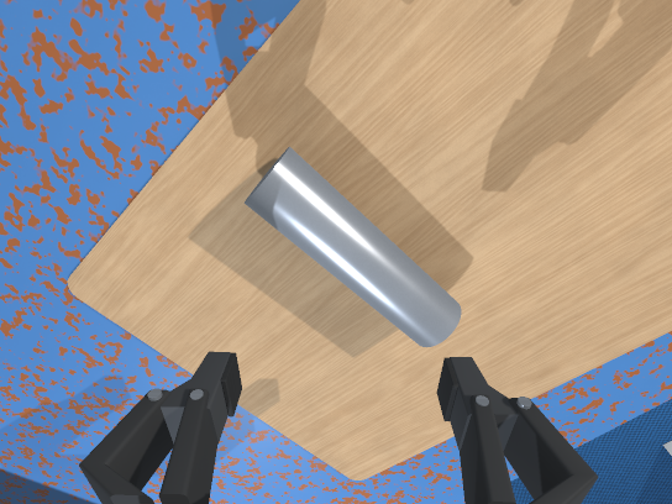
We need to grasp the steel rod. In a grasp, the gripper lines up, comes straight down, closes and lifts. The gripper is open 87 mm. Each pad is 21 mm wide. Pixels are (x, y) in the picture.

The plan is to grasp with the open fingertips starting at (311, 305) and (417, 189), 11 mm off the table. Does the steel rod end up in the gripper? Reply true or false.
true
